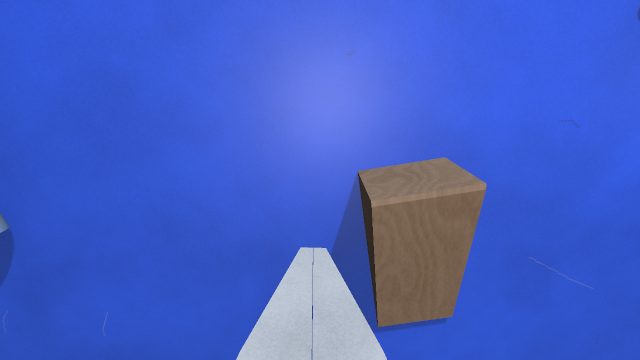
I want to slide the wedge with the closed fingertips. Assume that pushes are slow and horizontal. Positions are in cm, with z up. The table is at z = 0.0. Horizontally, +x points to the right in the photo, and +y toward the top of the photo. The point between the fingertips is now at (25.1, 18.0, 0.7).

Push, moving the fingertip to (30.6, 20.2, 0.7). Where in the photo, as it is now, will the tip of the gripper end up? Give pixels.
(452, 206)

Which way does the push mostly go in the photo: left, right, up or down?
right

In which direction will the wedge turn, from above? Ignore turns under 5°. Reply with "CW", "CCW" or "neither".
CW

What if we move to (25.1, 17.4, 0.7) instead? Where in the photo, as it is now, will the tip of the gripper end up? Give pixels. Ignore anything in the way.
(314, 269)

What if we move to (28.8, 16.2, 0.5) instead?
(396, 288)

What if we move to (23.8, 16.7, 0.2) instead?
(284, 276)
